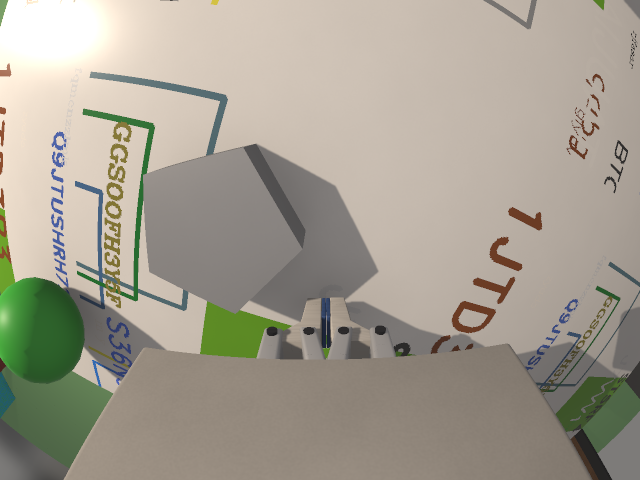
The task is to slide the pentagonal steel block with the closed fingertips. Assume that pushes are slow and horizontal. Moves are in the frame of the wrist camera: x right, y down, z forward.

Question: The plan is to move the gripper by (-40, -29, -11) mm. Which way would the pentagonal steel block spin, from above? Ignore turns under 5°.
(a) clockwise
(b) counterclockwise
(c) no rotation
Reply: a

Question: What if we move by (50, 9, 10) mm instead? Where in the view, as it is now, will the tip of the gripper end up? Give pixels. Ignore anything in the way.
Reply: (414, 321)
